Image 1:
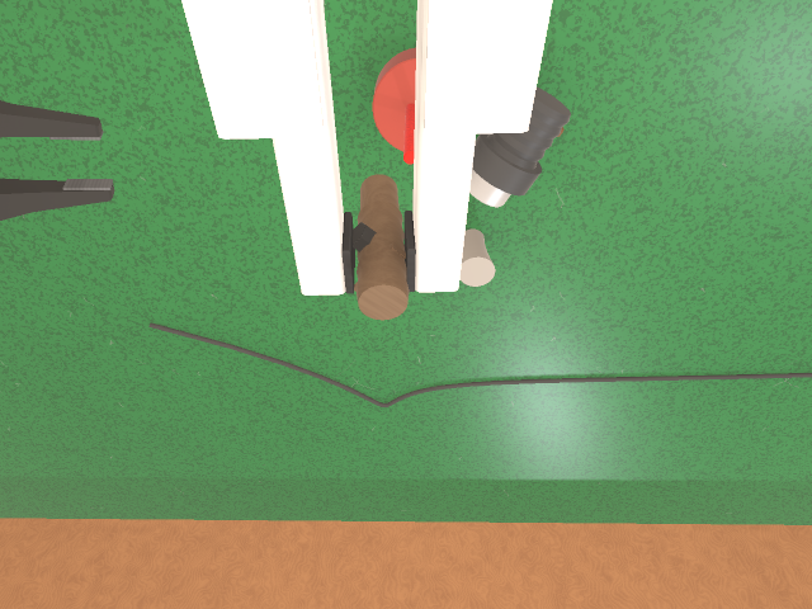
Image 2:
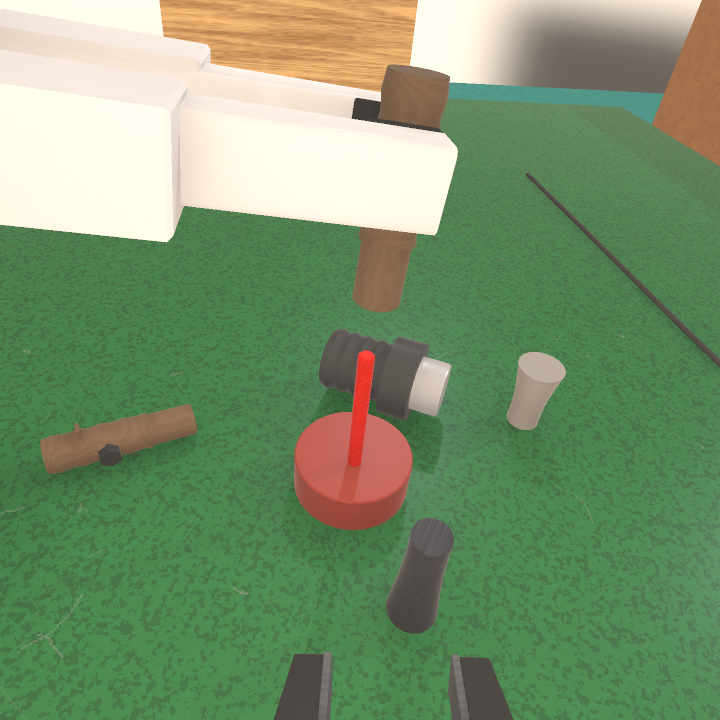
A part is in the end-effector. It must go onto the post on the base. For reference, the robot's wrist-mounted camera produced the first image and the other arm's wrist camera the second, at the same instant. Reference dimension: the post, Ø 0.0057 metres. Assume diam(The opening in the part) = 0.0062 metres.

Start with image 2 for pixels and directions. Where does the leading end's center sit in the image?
(375, 300)
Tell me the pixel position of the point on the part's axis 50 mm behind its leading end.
(411, 110)
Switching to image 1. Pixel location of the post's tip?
(410, 158)
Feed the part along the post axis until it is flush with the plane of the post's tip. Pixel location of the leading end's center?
(382, 155)
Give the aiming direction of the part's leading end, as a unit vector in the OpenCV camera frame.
[-0.04, -0.70, 0.71]
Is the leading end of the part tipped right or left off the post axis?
Left
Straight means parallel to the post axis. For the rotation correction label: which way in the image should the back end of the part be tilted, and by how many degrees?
Left, 4°
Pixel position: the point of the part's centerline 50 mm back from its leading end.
(382, 283)
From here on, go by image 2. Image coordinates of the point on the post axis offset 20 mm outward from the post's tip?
(372, 304)
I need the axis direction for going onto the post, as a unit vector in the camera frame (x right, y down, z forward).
[-0.08, 0.76, 0.64]
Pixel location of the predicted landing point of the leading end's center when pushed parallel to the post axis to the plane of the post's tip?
(366, 377)
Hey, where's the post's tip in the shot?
(366, 354)
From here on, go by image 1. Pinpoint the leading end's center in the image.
(378, 190)
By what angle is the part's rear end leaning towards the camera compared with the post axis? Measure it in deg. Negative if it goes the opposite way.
-4
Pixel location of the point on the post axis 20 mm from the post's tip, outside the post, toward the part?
(409, 182)
